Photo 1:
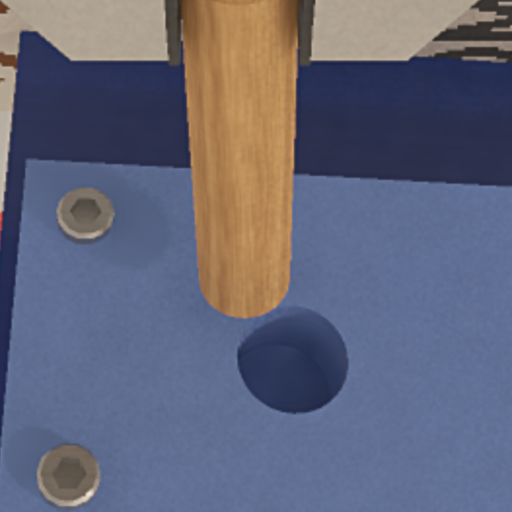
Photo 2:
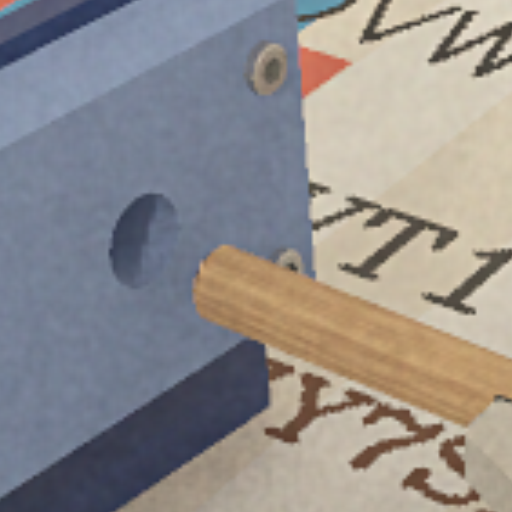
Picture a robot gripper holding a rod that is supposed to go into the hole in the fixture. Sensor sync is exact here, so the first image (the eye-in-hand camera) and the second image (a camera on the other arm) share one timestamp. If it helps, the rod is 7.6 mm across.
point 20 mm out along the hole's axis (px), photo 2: (295, 311)

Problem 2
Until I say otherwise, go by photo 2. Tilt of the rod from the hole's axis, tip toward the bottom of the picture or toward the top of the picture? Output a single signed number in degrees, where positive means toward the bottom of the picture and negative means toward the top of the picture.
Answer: 2.6

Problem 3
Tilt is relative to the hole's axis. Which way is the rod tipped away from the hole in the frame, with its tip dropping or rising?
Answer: dropping
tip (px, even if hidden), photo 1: (244, 280)

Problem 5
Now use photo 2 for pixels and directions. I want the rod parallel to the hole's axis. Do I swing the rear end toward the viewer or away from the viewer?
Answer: toward
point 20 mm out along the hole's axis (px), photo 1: (332, 255)
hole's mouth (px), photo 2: (144, 241)
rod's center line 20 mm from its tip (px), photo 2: (377, 348)

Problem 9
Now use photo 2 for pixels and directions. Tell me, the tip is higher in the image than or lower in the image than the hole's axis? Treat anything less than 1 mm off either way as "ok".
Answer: ok

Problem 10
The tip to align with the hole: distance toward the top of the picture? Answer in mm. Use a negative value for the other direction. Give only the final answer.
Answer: 1
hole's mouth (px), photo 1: (292, 358)
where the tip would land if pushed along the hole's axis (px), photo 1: (238, 299)
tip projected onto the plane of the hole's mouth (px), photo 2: (183, 266)

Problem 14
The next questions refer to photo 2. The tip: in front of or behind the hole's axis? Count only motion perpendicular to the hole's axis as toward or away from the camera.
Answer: behind

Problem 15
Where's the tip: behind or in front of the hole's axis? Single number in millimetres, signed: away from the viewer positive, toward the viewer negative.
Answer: 7
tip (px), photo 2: (211, 280)
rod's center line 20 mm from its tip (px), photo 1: (242, 151)

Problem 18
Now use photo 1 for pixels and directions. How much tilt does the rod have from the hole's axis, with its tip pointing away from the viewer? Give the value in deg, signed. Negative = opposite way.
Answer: -0.7
